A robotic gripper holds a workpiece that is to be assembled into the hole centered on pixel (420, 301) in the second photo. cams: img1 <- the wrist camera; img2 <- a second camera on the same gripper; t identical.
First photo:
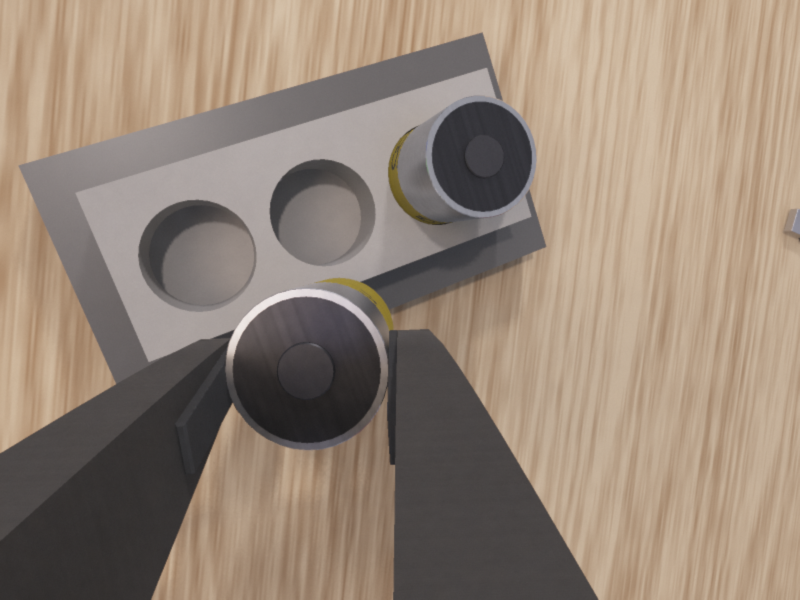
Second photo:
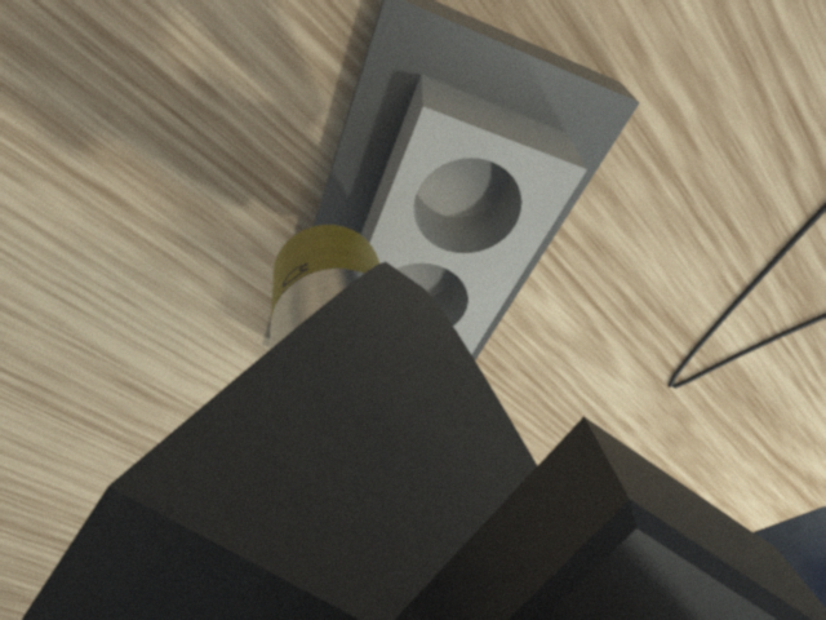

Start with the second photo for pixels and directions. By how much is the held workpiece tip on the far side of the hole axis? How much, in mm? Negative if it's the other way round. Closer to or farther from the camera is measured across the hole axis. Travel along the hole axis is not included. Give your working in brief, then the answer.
Tip at (328, 274), hole at (420, 301)
Gap along the axis ≈ 12.6 mm
Pushed straight in, it lands at (332, 251)
Its miss has a component of 44.1 px closer to the camera
Scale that way ≈ 2.33 px/mm
Offset = 44.1 / 2.33 = 18.9 mm
So: -18.9
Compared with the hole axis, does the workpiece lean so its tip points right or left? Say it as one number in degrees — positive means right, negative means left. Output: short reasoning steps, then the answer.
Tip at (328, 274)
10 mm back along its center line: (330, 288)
If it were straight, that would be at (324, 294)
The difference has a component of 5.9 px right
At about 3.4 px/mm, that's 5.9 / 3.4 = 1.7 mm
Its back end leans asin(1.7 / 10) = 10° that way, so its tip points left
So: -10
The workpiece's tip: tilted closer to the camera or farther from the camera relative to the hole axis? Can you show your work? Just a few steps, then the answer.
If it were straight, the workpiece would be seen about 37° from end-on
It's seen about 25° from end-on
Its back end leans 37 - 25 = 12° closer to the camera, so its tip points farther from the camera
So: farther
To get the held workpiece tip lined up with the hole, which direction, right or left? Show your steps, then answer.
Tip at (328, 274), hole at (420, 301)
Gap along the axis ≈ 12.6 mm
Pushed straight in, it lands at (332, 251)
Its miss has a component of 91.6 px left
Scale that way ≈ 2.92 px/mm
Offset = 91.6 / 2.92 = 31.4 mm
So: right
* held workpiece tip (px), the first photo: (339, 331)
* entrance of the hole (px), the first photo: (323, 213)
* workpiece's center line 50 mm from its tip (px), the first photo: (314, 360)
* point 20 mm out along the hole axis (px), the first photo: (334, 208)
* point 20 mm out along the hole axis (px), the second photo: (422, 340)
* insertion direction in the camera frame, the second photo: [-0.02, -0.64, 0.77]
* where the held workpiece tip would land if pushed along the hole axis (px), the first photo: (332, 326)
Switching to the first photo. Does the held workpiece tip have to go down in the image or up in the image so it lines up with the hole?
up
